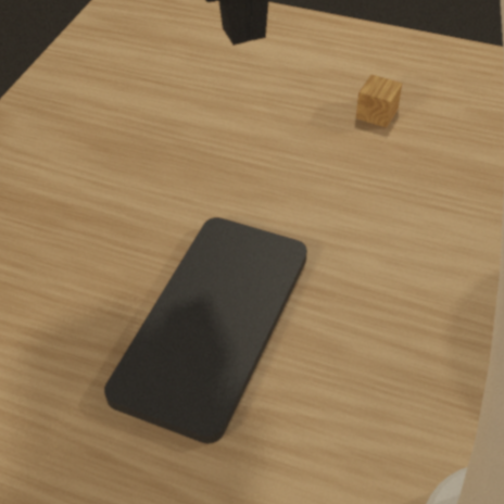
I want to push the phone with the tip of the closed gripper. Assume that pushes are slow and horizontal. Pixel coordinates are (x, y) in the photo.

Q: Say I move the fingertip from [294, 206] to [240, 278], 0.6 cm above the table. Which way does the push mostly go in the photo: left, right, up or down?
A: down

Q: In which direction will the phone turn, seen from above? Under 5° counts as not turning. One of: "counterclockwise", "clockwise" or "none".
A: none
